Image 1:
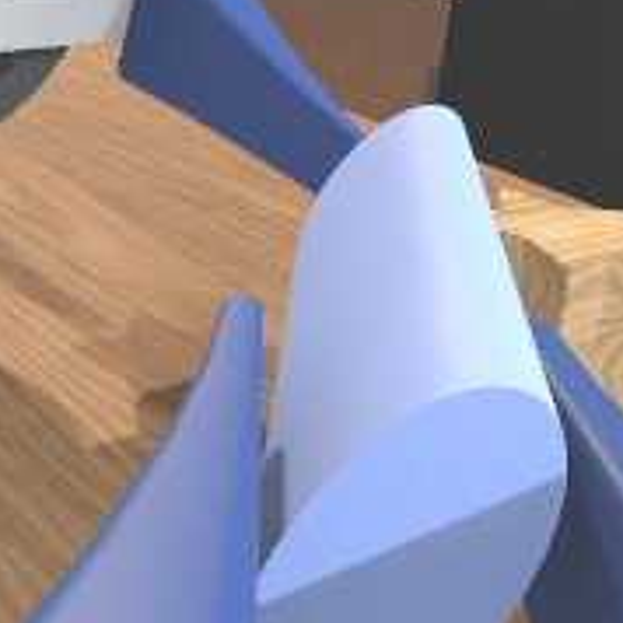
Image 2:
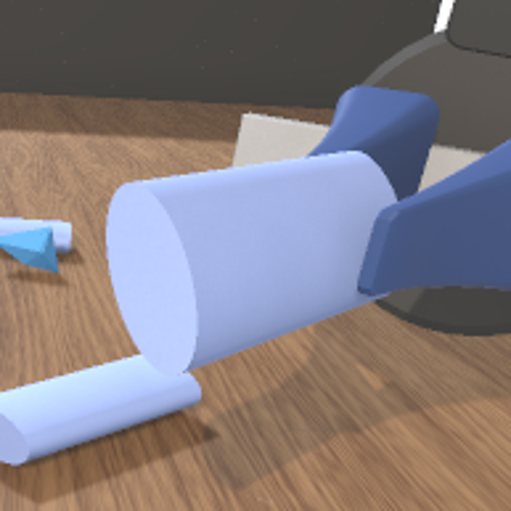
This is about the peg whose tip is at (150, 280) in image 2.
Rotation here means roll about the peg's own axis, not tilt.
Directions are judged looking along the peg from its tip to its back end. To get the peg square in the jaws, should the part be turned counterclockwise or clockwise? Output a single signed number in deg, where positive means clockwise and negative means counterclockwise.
29
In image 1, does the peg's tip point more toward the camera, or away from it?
Away
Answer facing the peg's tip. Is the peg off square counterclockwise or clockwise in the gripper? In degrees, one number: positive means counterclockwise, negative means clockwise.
29
